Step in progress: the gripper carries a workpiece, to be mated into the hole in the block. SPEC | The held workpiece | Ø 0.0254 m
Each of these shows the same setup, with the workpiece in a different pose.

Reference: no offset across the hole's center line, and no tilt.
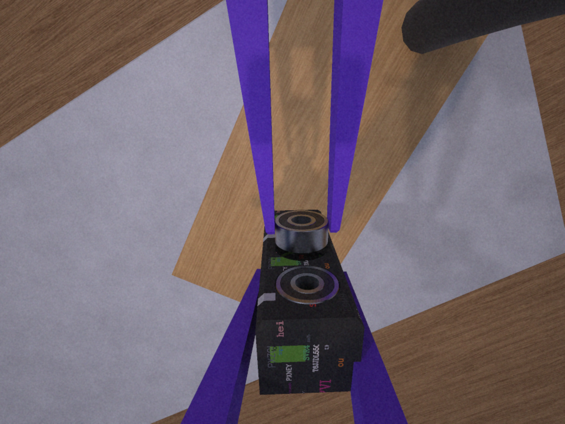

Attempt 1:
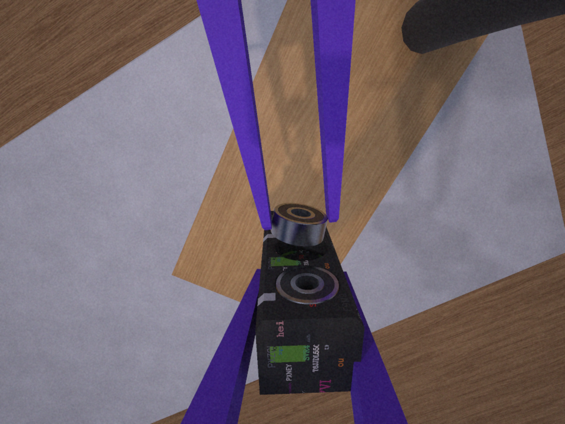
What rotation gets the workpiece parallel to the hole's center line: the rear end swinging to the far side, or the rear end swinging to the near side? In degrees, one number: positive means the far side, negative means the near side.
-0.6

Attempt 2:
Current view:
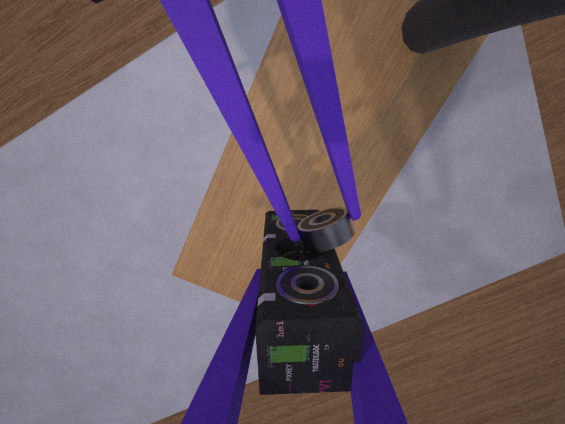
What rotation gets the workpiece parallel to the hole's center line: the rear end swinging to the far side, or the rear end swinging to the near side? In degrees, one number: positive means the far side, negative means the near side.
-3.2

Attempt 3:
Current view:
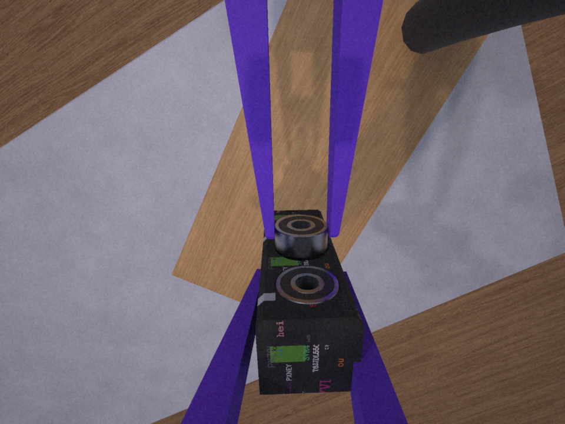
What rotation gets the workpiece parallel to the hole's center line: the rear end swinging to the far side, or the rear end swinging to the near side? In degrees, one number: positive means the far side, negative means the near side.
-0.3

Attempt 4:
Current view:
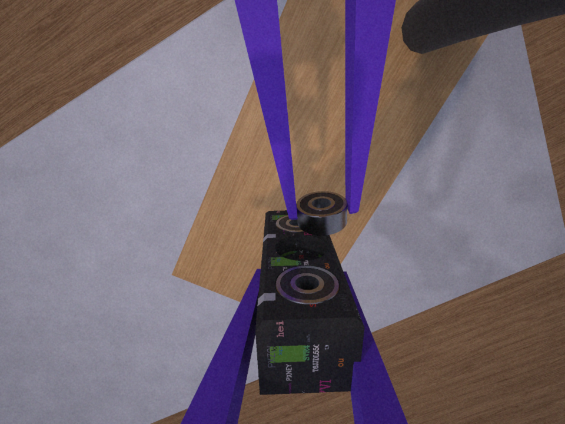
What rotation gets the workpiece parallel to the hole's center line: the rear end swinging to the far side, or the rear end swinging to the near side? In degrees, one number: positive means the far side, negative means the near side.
10.2

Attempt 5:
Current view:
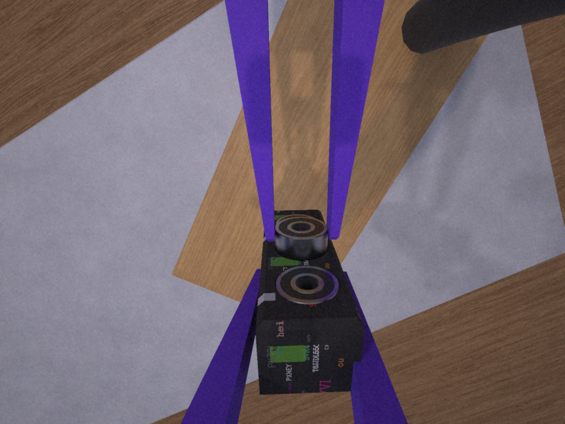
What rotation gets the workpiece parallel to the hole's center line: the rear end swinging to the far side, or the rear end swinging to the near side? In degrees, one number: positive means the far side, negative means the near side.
0.0

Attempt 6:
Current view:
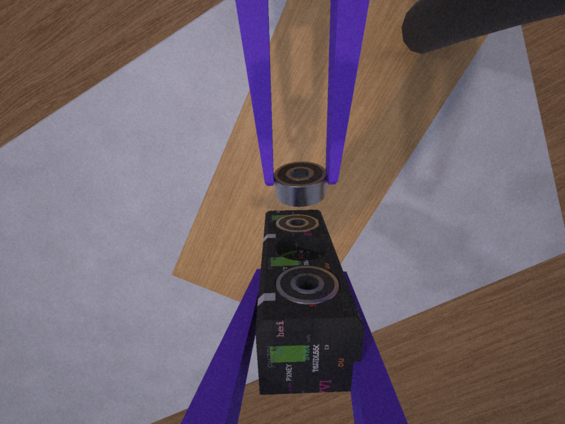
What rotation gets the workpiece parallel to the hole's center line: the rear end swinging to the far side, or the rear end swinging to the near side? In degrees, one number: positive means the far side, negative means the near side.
13.7

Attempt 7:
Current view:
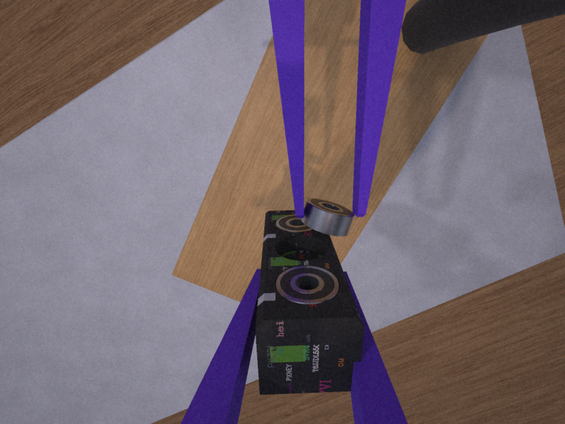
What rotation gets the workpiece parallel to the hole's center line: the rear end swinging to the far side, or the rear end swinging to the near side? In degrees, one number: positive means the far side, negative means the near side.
-6.7
